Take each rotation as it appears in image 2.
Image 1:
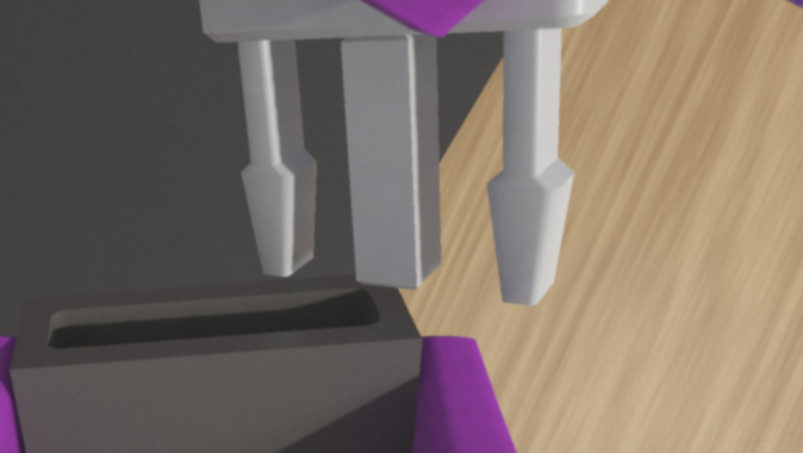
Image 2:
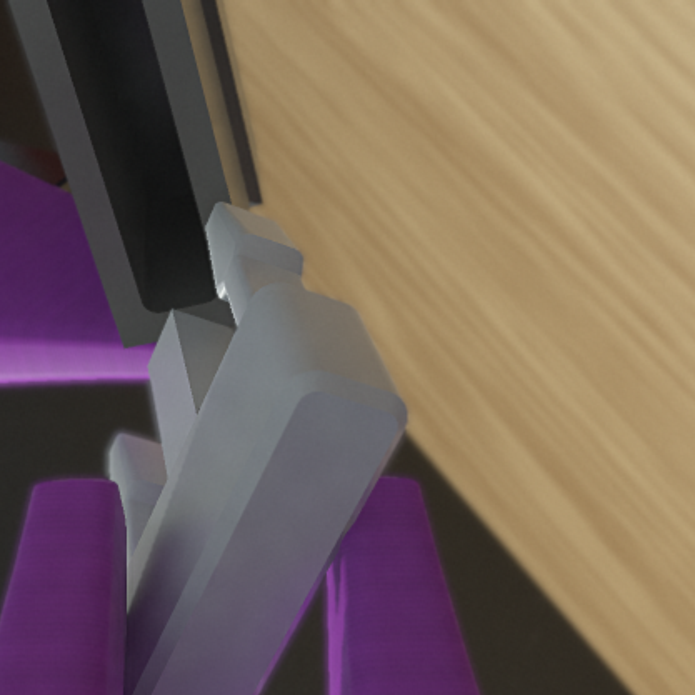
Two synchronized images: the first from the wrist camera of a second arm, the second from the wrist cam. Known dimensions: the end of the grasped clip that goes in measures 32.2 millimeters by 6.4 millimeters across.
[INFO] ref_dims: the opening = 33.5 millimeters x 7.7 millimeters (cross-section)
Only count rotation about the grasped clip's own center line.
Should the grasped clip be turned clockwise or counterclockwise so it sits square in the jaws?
counterclockwise
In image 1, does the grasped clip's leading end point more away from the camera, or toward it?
away
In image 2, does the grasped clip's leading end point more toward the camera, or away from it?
away
